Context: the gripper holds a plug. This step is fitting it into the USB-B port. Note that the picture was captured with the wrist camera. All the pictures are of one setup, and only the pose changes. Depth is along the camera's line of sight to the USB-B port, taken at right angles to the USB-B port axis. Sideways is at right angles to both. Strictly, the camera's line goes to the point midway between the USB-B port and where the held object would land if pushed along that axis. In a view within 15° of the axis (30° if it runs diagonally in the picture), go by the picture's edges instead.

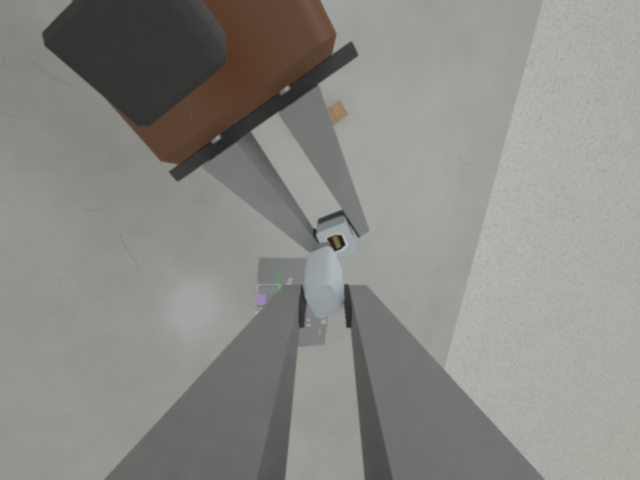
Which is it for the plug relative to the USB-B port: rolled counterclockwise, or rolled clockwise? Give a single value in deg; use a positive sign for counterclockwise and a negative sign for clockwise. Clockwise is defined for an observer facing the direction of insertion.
+2

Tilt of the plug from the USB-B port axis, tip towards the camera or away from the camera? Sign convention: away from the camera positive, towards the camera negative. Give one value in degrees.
0
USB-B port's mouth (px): (336,242)

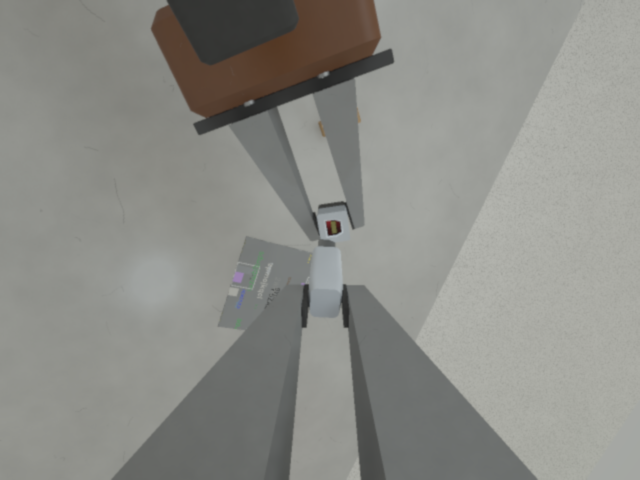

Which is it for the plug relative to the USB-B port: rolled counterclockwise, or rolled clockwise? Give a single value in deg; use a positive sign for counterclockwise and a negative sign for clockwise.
-11

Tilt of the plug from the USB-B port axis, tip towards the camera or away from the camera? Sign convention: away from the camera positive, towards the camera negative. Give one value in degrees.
-4
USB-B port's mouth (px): (333,227)

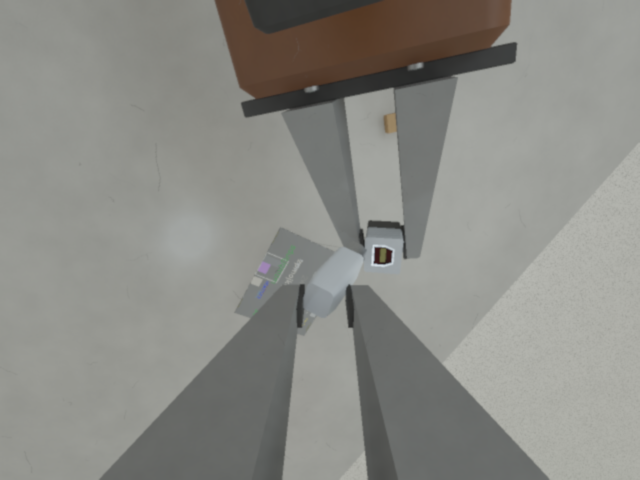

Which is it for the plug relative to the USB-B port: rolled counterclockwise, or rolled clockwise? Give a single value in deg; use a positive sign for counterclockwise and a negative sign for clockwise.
-17

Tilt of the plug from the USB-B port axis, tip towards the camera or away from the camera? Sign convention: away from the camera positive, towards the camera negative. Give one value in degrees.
-1
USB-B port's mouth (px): (382,256)

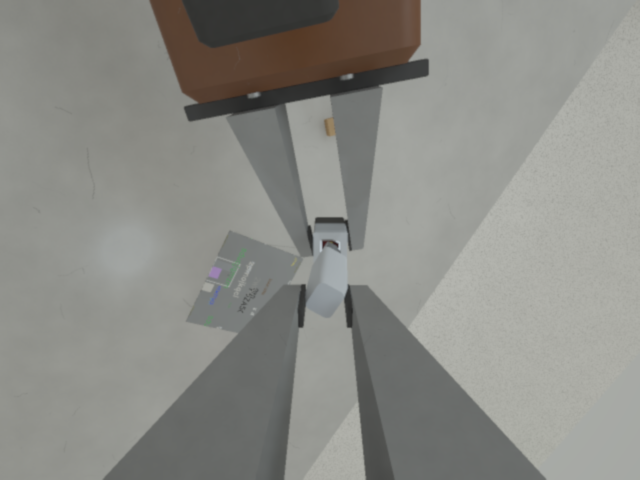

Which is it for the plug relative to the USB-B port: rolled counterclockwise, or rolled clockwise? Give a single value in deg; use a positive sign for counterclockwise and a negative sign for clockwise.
-30

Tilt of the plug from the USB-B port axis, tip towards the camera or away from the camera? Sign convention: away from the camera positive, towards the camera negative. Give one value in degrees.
+2
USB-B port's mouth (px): (330,248)

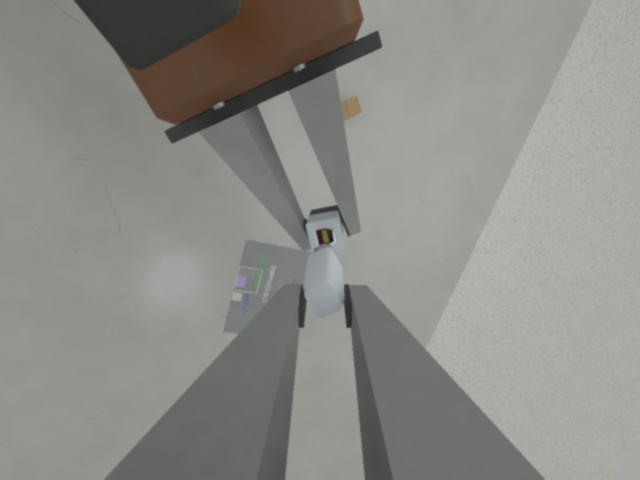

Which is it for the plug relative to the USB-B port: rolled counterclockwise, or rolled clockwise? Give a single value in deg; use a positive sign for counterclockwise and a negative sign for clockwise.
+15

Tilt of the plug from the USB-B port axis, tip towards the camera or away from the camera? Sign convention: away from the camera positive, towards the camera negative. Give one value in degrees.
+2
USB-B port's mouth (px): (325,237)

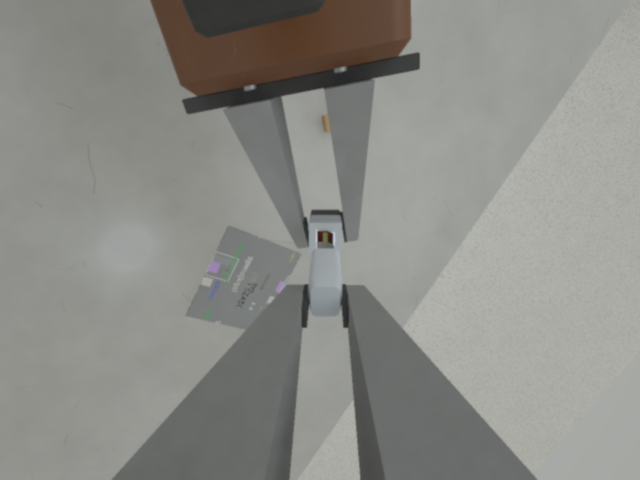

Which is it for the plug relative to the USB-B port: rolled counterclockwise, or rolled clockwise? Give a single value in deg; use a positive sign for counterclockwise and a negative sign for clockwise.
0

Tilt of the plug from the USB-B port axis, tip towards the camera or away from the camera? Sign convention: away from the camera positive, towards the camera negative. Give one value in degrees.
0
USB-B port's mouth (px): (325,239)

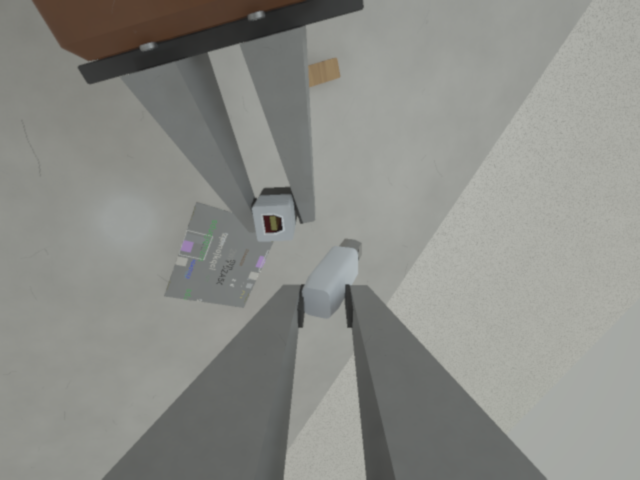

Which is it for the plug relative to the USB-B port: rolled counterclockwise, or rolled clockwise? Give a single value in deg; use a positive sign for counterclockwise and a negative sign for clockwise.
+1

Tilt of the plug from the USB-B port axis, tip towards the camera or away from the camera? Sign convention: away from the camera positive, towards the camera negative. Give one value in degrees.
+1
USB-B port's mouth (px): (273,224)

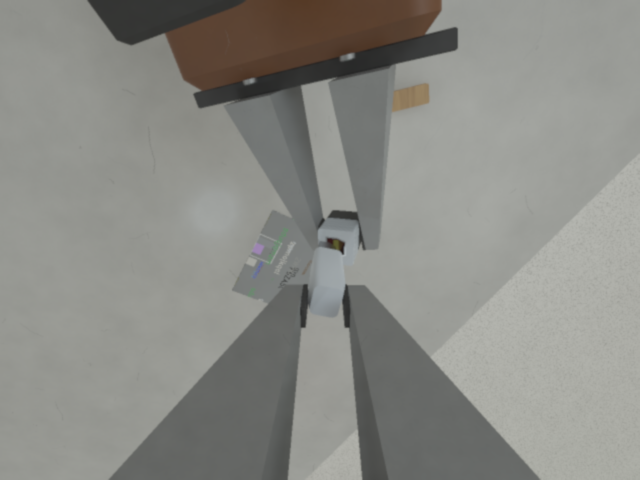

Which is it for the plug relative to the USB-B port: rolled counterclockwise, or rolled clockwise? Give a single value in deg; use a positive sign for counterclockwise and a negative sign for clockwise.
-12

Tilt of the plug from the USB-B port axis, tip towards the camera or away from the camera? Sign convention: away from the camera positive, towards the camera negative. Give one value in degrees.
+11
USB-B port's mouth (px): (335,247)
